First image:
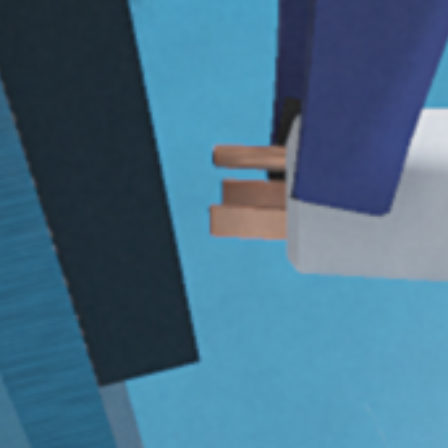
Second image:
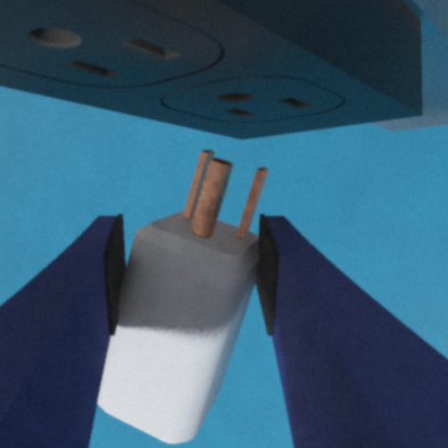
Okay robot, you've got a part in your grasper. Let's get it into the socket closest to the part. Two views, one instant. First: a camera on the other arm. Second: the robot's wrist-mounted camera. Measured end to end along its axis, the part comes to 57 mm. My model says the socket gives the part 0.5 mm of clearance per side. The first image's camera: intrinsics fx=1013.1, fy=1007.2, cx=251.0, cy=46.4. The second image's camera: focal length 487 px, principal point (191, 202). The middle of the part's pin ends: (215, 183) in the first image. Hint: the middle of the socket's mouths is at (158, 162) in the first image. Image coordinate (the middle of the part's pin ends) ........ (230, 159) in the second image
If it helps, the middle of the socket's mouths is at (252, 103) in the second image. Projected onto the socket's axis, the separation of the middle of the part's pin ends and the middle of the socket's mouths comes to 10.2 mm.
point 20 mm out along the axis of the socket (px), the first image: (253, 141)
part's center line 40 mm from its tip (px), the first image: (416, 192)
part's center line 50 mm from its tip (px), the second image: (166, 370)
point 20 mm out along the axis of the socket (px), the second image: (253, 205)
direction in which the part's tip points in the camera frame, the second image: [0.27, -0.94, -0.20]
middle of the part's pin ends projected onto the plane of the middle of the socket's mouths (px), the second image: (229, 110)
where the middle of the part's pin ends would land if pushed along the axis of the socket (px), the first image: (165, 194)
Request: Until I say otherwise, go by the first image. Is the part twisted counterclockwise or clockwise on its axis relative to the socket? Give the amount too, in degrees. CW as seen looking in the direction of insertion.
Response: clockwise, 23.8 deg
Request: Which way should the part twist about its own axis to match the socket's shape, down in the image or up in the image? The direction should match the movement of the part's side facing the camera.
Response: down
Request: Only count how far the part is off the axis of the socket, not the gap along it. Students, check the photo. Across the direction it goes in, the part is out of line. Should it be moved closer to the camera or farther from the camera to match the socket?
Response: Farther
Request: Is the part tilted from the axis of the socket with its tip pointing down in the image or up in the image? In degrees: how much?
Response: up, 14.9 deg
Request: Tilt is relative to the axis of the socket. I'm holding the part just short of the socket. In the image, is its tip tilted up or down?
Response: Up
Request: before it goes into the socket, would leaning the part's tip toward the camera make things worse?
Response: no
